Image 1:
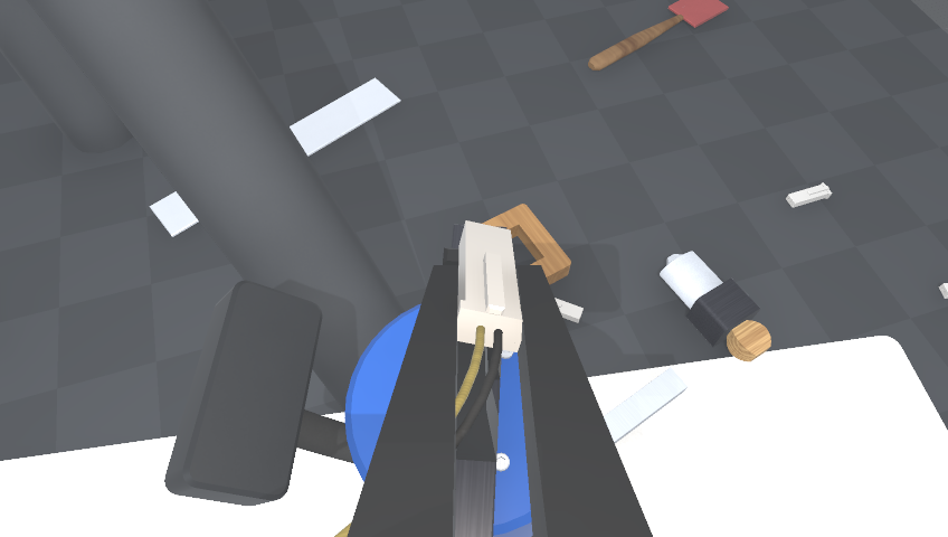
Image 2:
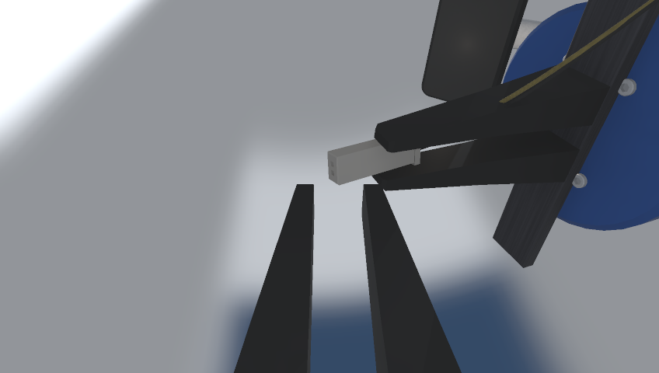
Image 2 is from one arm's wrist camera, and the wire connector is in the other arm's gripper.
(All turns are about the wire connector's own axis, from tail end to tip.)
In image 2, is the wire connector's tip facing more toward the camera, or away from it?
Toward
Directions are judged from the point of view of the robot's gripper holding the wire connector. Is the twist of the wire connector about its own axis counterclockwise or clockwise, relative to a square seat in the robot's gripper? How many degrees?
14° clockwise
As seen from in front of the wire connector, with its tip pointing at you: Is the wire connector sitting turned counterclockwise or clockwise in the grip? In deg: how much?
14° counterclockwise
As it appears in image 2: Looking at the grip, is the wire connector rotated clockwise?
No
